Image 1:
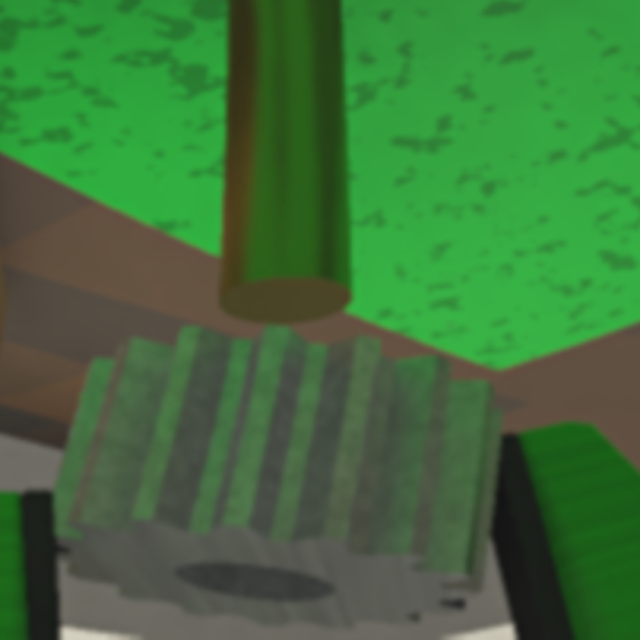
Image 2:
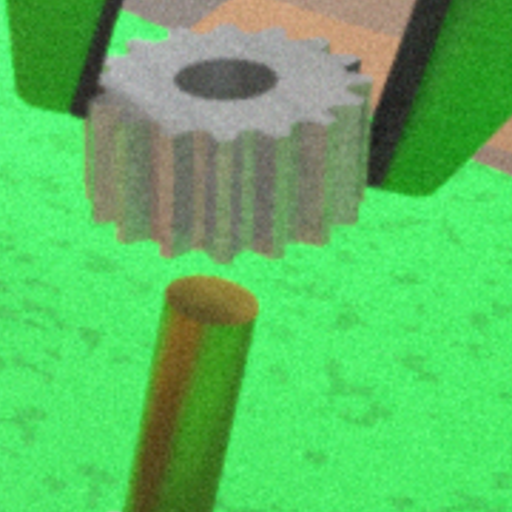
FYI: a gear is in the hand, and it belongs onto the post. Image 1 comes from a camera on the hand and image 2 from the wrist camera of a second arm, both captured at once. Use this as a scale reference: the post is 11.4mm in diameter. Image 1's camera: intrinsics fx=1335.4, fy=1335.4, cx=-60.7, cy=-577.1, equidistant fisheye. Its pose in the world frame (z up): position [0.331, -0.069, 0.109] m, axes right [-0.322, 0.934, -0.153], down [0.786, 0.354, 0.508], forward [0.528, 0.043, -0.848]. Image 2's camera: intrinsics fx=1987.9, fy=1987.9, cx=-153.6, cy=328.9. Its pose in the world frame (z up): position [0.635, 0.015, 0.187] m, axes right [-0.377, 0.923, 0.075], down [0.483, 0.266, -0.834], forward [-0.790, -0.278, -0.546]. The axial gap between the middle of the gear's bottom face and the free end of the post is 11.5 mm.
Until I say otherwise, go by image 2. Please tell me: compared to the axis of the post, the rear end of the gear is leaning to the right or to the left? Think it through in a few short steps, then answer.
Leading end at [223, 197]
10 mm back along its center line: [224, 120]
If it were straight, that would be at [238, 122]
The difference has a component of 13.7 px to the left
At about 8.73 px/mm, that's 13.7 / 8.73 = 1.6 mm
Its rear end leans asin(1.6 / 10) = 9° that way, so its leading end points to the right
Answer: Left
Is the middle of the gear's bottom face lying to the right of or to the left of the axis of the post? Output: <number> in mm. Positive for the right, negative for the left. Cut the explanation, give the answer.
-1.1
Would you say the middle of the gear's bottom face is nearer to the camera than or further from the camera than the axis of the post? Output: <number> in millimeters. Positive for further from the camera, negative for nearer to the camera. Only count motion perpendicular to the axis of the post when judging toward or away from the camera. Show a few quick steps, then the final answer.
Image 2: leading end at [223, 197], post at [211, 300]
Image 1: leading end at [292, 407], post at [285, 301]
Let g be the gap along the axis, d the offset away from image 2's camera, and s the offset to the right in image 2
s ≈ -1.1 mm
In image 2 it looks 12.2 mm out along the axis: 0.86 g + 0.51 d = 12.2
In image 1 it looks 8.9 mm out along the axis: 0.93 g - 0.35 d + 0.15 s = 8.9
Solving: g = 11.5 mm, d = 4.6 mm
Answer: +4.6
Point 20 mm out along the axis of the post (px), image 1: [278, 518]
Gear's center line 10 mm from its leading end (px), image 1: [269, 521]
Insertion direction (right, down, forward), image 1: [0.15, -0.51, 0.85]
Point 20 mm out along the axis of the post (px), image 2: [242, 152]
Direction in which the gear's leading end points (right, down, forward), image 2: [0.08, 0.85, 0.51]
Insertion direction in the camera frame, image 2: [-0.08, 0.83, 0.55]
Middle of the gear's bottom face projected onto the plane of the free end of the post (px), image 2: [206, 279]
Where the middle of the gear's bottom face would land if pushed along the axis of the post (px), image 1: [294, 280]
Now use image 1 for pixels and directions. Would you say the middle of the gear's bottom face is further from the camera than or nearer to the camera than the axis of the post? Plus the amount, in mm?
Nearer, 4.7 mm
